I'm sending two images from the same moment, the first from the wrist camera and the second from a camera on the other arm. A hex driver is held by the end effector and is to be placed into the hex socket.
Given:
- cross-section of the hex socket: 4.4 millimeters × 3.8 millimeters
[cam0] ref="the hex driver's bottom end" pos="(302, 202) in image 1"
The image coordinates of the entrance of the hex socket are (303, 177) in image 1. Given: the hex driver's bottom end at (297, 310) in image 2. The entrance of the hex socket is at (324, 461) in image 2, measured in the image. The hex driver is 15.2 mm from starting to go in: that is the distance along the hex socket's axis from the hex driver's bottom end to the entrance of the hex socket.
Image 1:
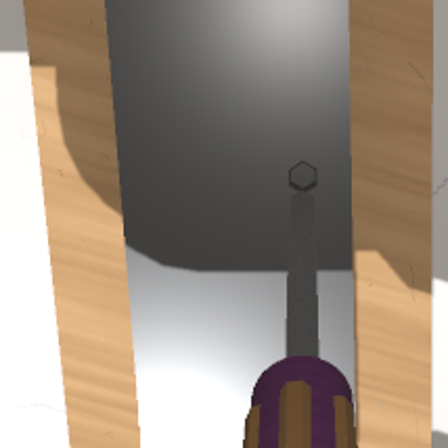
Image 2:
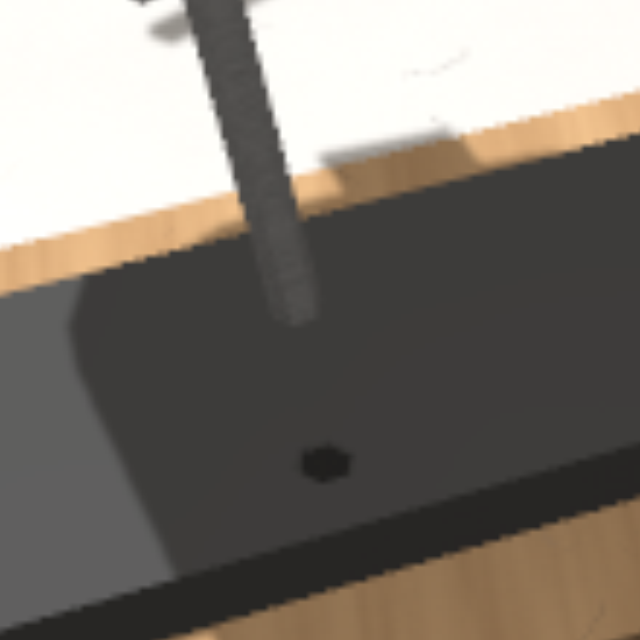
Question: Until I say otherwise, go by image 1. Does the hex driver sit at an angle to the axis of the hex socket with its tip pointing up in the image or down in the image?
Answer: up
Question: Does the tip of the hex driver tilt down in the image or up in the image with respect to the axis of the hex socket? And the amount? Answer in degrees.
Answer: up, 11 degrees
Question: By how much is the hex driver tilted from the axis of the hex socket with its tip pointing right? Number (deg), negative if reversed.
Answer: 0
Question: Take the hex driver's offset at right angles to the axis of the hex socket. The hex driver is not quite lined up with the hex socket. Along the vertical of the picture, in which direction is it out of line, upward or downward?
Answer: Downward
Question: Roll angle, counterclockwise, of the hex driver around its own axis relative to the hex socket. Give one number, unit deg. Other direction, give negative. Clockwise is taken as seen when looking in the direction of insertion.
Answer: -2
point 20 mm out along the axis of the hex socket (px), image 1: (304, 194)
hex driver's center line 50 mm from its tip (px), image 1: (302, 343)
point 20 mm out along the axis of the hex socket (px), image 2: (320, 255)
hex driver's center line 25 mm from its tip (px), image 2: (224, 38)
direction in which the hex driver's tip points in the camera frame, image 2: [0.13, 0.68, 0.72]
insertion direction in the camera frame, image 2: [-0.04, 0.73, 0.68]
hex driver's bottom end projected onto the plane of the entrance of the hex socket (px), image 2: (302, 464)
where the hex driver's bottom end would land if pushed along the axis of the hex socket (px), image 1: (301, 189)
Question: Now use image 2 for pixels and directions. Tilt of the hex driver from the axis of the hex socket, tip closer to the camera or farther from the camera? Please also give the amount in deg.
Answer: farther, 3 degrees
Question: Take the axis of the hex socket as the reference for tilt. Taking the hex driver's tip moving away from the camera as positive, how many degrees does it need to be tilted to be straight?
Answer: -3°
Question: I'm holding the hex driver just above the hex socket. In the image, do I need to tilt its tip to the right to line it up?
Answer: No
